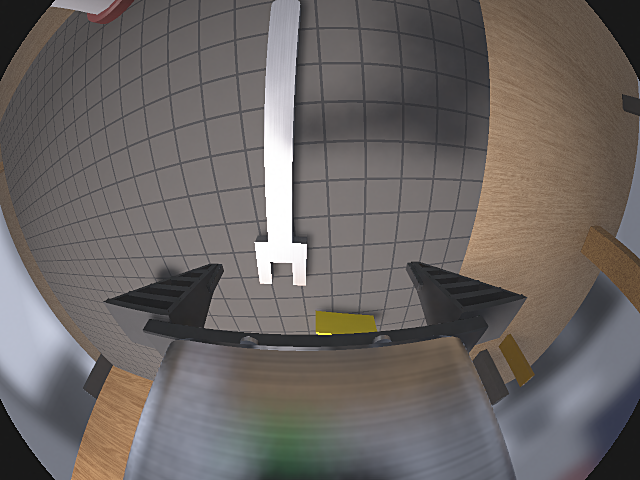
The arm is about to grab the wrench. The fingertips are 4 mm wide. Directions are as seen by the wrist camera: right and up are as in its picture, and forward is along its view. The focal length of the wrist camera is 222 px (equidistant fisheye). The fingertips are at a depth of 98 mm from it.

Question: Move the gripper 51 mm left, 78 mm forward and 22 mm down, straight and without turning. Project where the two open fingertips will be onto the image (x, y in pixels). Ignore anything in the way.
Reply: (209, 280) and (307, 282)

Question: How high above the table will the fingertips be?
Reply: 53 mm

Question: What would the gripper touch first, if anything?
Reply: Nothing
